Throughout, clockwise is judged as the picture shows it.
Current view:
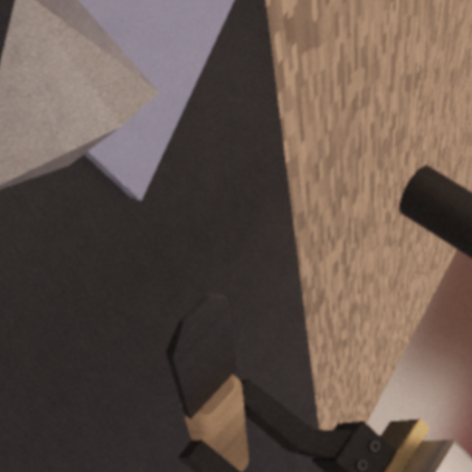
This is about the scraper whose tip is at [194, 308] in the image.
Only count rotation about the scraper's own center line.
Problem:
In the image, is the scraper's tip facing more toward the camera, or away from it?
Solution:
toward
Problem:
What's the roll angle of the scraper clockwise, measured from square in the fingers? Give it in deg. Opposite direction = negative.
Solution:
4.7
